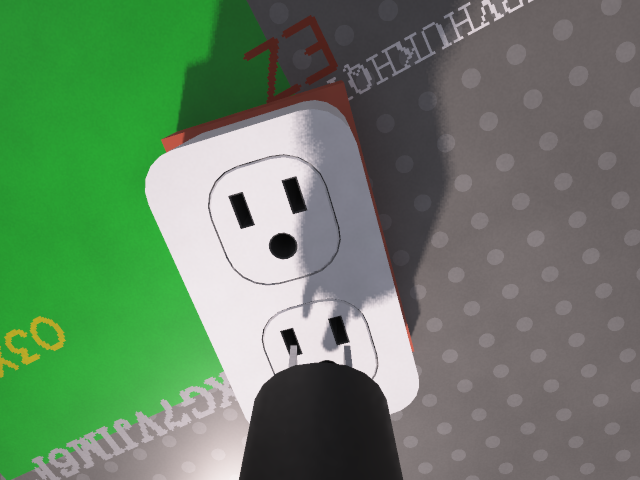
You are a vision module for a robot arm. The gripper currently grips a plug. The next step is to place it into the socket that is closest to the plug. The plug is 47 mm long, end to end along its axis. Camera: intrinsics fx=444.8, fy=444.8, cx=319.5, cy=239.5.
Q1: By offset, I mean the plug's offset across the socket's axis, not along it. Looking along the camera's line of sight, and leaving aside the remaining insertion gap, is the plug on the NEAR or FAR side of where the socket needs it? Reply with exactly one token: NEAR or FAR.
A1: FAR

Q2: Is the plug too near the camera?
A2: No

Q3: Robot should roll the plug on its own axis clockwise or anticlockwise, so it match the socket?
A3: anticlockwise

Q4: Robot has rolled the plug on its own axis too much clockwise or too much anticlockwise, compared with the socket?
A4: clockwise

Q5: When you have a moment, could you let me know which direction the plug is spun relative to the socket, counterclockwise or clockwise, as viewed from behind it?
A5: Clockwise
